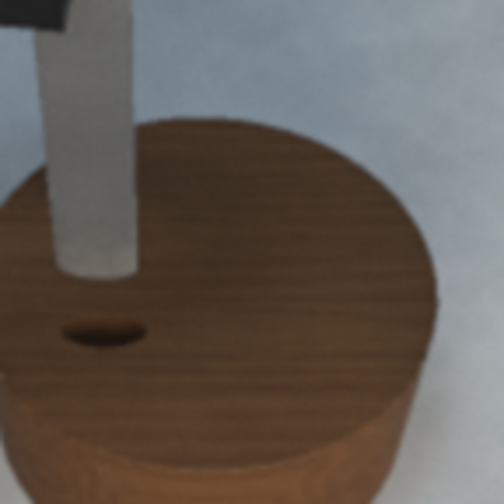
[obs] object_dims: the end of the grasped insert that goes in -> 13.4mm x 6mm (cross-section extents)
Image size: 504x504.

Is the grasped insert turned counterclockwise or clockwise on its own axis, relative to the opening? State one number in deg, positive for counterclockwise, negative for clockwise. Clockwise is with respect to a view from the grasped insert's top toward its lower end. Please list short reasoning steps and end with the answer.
Across its lower end, its midline runs from (62, 265) to (131, 270)
Matched to the opening, that would run from (62, 267) to (131, 269)
So it's rolled about 4° clockwise
Answer: -4
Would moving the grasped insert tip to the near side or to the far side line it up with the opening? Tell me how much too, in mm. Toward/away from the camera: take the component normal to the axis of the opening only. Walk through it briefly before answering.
Lower end at (96, 268), opening at (103, 330)
Gap along the axis ≈ 11.6 mm
Pushed straight in, it lands at (100, 315)
Its miss has a component of 15.4 px to the far side
Scale that way ≈ 4.46 px/mm
Offset = 15.4 / 4.46 = 3.5 mm
Answer: Near side, 3.5 mm
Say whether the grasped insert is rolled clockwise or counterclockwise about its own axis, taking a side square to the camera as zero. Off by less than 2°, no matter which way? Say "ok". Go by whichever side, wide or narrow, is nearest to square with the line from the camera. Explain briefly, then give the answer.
Across its lower end, its midline runs from (62, 265) to (131, 270)
Square to the camera, that would run from (62, 269) to (131, 266)
So it's rolled about 9° clockwise
Answer: Clockwise
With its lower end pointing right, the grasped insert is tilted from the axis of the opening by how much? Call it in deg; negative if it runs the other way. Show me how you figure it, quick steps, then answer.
Lower end at (96, 268)
30 mm back along its center line: (87, 116)
If it were straight, that would be at (85, 118)
The difference has a component of 2.1 px right
At about 7.0 px/mm, that's 2.1 / 7.0 = 0.3 mm
Its top leans asin(0.3 / 30) = 1° that way, so its lower end points left
Answer: -1
